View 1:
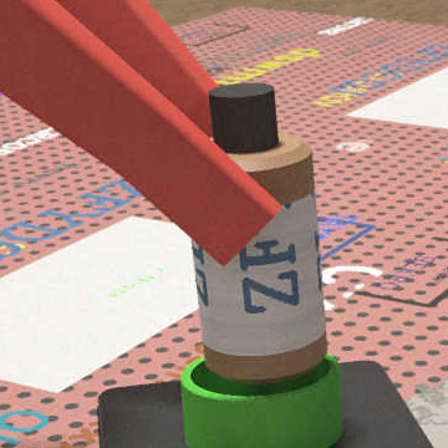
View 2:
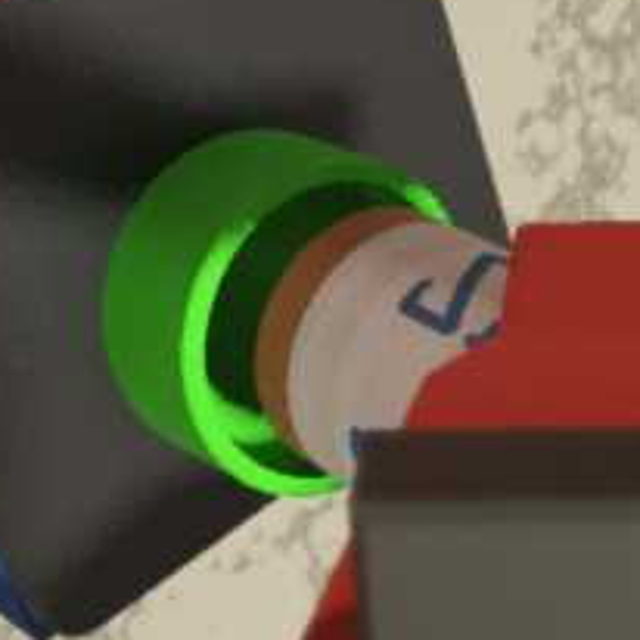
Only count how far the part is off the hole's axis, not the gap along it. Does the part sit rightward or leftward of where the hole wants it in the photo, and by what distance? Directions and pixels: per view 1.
Rightward, 1.5 mm

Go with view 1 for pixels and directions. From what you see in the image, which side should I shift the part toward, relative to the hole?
The left

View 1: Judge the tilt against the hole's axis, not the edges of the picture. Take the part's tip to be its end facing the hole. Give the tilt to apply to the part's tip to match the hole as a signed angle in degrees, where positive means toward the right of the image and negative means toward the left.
-2°

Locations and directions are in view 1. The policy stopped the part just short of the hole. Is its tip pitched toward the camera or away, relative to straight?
Its tip is pitched away from the camera.
